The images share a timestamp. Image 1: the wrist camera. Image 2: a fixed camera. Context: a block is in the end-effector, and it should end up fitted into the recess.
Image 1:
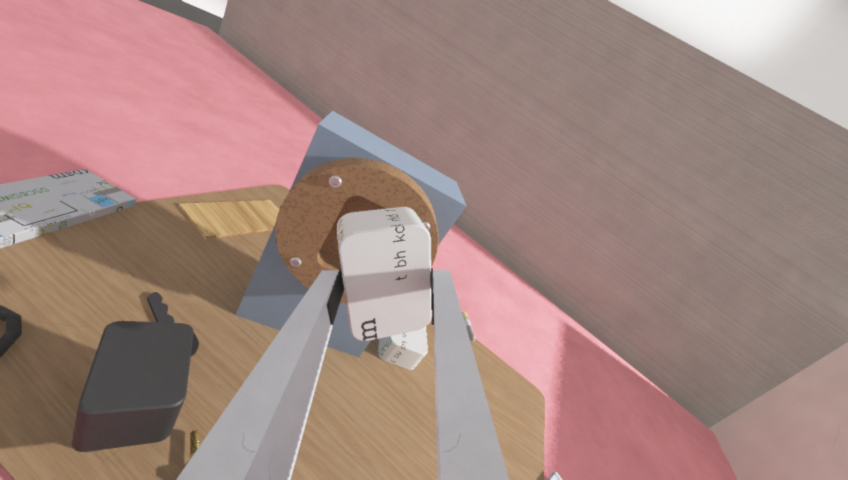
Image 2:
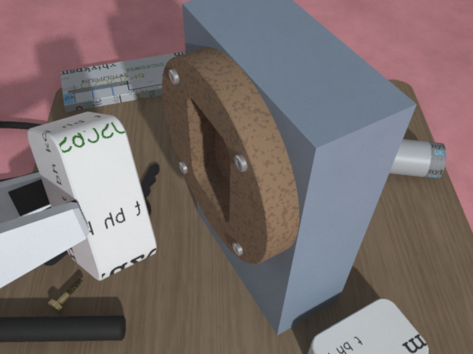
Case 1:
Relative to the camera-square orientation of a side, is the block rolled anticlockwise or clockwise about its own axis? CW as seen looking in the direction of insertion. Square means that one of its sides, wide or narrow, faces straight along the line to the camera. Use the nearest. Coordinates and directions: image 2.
clockwise
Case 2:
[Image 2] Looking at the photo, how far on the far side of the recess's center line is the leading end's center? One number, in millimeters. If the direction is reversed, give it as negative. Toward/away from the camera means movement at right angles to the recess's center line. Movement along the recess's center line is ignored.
-19
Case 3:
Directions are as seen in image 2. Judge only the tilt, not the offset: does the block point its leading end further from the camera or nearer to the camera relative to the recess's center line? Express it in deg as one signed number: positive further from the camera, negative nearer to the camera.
13
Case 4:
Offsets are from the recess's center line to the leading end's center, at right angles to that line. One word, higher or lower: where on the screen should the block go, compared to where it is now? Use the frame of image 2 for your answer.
lower
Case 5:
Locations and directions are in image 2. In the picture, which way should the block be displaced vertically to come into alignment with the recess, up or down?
Down
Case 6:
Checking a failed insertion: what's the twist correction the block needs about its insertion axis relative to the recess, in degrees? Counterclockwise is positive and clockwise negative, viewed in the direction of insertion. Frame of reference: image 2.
-32°
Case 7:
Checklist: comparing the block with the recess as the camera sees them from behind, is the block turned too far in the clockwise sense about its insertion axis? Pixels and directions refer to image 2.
No
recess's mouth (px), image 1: [360, 242]
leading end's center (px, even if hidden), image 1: [381, 261]
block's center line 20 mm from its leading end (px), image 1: [388, 282]
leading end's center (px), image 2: [120, 182]
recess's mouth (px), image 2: [208, 163]
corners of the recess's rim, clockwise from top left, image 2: [185, 90], [230, 147], [229, 228], [192, 174]
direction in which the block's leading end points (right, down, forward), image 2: [0.78, -0.35, 0.53]
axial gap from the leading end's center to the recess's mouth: 42 mm
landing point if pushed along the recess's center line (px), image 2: [215, 143]
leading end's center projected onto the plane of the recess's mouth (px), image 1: [384, 223]
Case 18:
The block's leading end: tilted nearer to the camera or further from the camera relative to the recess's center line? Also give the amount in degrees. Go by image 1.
further, 7°
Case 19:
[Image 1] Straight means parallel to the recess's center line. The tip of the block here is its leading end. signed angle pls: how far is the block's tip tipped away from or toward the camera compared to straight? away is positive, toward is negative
+7°
